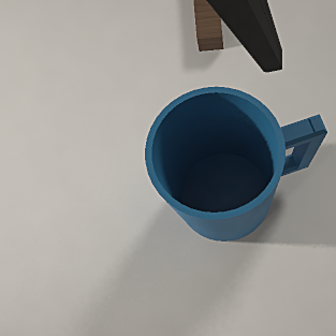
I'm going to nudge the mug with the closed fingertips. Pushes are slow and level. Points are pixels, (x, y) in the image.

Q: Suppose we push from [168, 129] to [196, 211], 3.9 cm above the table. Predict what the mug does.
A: It slides, and turns counterclockwise by about 45° (seen from above).
